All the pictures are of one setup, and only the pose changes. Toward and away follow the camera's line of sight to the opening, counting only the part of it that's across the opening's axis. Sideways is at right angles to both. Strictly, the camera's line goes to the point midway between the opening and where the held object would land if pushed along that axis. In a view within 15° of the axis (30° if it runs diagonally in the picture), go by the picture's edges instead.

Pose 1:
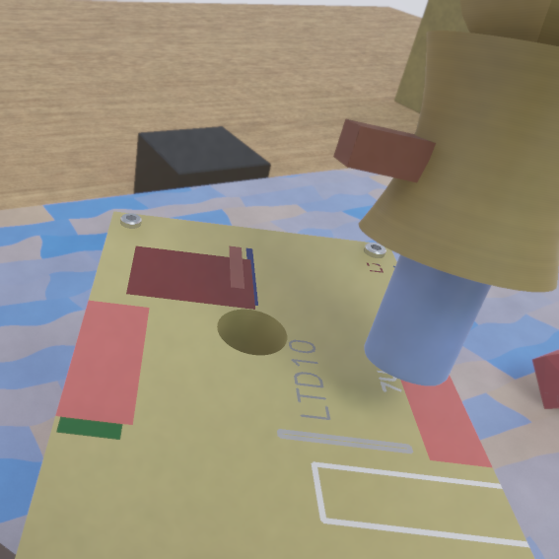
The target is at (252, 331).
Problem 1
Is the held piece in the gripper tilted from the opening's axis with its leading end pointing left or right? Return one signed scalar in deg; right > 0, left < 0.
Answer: 0
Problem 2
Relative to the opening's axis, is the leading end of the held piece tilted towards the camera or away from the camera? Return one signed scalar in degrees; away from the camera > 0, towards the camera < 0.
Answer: -14

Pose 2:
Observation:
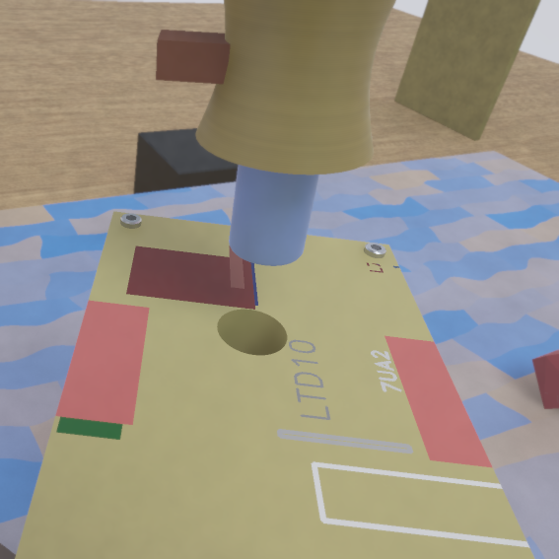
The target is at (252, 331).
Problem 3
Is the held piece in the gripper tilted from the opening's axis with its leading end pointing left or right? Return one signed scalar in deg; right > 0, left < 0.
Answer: +4
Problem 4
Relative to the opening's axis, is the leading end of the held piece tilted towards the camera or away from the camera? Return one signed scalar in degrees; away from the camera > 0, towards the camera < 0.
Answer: -1

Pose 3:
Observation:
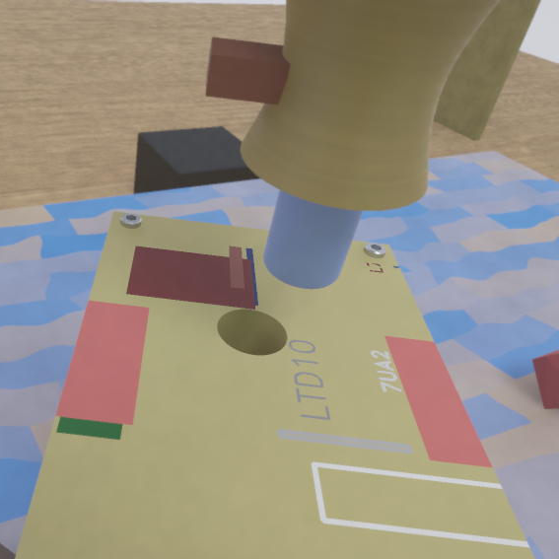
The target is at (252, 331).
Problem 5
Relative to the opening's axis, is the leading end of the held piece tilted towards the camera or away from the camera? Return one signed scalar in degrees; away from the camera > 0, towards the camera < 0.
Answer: +3

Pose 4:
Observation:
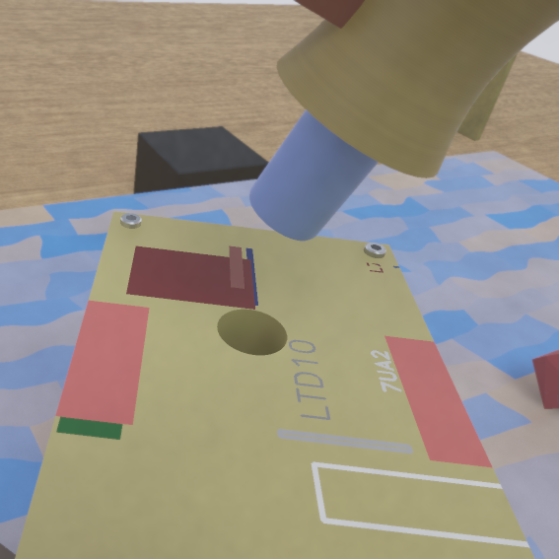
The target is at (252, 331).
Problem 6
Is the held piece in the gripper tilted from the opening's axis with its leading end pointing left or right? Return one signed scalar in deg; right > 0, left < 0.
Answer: -21
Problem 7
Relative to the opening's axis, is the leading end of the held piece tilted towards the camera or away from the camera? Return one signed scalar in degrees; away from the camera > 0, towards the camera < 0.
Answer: +1
